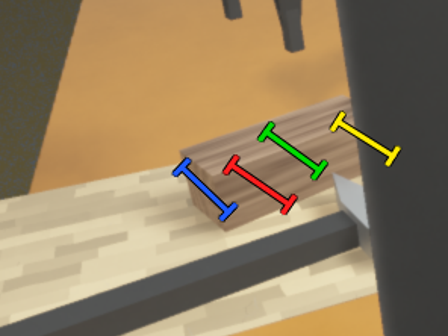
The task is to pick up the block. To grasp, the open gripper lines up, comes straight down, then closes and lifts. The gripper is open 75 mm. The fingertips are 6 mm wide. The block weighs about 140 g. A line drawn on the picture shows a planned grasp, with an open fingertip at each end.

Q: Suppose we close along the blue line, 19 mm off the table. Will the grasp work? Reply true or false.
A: true
